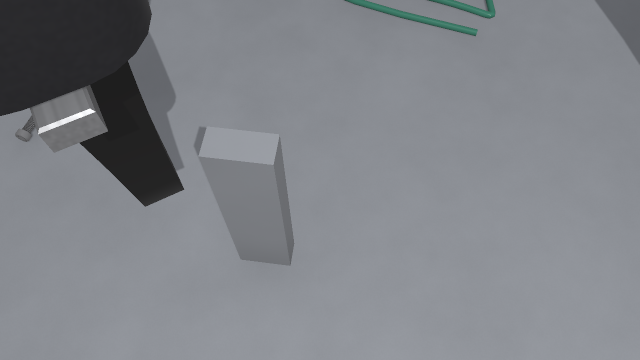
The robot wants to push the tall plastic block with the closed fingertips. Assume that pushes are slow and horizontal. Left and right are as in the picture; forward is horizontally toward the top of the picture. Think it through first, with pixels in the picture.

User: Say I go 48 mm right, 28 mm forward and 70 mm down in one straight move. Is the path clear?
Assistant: Path of the gripper's tip: (160, 186) to (292, 200)
Height above the table: 116 mm to 45 mm
After 16 mm, a finger hits the tall plastic block at (198, 156).
Answer: No
